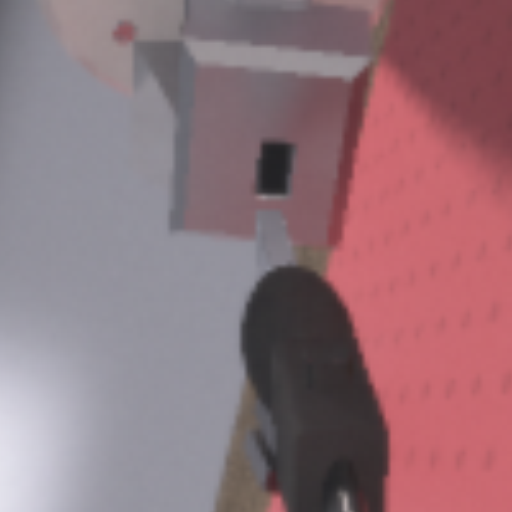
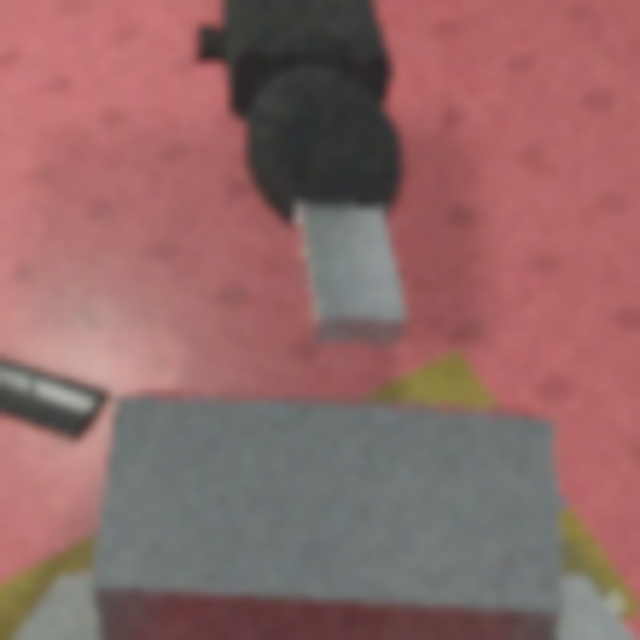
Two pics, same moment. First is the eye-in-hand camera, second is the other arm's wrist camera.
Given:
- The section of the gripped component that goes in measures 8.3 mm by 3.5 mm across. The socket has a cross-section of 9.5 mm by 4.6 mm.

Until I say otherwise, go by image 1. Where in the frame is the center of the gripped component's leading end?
(268, 235)
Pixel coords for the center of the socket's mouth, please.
(274, 170)
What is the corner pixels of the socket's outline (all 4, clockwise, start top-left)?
(261, 141), (294, 144), (287, 199), (255, 196)
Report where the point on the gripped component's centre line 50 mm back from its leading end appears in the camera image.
(330, 461)
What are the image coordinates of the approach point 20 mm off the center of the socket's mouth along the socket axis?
(268, 250)
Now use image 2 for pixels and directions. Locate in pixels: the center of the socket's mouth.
(353, 483)
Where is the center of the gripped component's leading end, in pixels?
(359, 331)
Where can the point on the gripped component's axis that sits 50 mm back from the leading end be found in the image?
(300, 41)
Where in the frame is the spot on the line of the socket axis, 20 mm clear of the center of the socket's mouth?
(357, 299)
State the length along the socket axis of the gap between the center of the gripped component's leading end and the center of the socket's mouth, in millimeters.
16 mm
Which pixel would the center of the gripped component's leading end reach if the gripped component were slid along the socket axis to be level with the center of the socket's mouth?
(355, 483)
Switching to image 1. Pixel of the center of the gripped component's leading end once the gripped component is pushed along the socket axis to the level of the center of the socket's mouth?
(273, 172)
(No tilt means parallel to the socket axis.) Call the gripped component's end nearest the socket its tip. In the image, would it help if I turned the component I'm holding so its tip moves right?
Yes
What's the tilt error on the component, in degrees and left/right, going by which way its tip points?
10° left
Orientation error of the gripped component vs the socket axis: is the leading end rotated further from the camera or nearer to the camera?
further
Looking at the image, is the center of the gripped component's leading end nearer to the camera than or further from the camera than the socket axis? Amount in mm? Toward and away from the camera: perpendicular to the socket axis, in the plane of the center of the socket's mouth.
0 mm
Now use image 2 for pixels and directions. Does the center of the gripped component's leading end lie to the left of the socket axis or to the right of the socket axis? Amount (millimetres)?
0 mm
